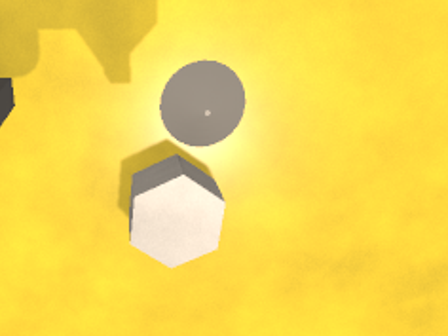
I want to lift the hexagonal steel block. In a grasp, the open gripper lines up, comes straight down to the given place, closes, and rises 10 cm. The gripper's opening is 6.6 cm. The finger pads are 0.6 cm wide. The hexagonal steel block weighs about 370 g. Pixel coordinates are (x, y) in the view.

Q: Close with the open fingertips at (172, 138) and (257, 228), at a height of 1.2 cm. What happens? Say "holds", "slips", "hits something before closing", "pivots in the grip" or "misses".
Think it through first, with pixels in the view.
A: Way in: clear.
The fingers overlap it by 1.8 cm from their tips.
They meet a corner or a slope.
That's too steep for friction to hold.
Answer: slips
